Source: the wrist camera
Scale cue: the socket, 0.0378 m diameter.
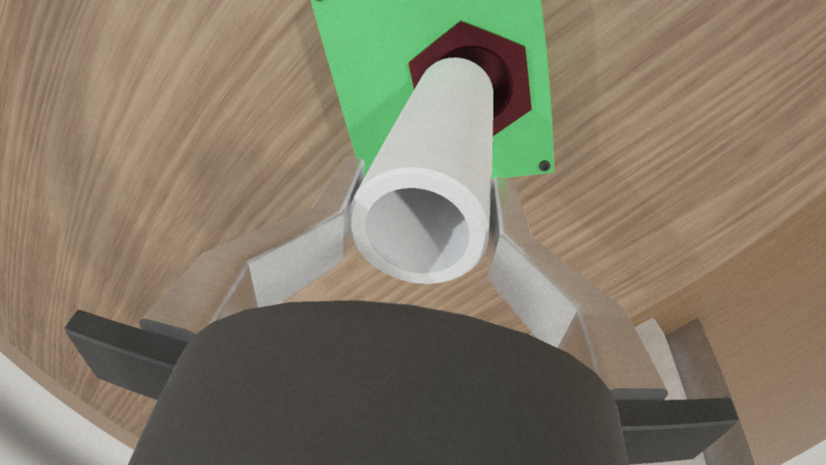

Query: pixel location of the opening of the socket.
(471, 85)
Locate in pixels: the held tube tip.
(455, 93)
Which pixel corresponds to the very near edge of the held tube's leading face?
(453, 57)
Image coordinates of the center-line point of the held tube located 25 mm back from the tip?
(450, 111)
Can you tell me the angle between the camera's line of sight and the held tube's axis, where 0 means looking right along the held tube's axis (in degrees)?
18
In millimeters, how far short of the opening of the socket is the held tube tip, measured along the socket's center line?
3 mm
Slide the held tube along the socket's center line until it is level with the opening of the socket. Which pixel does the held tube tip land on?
(455, 91)
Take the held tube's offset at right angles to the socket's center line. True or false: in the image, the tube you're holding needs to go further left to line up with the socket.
False
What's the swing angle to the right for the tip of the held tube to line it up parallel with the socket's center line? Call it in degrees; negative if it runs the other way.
-5
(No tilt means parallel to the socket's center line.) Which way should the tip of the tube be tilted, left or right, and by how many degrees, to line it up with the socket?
Left, 5 degrees
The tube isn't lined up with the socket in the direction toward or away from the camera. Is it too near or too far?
Too far
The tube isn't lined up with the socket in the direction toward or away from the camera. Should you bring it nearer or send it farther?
Nearer
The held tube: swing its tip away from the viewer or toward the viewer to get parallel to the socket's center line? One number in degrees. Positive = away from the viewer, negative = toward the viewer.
-1
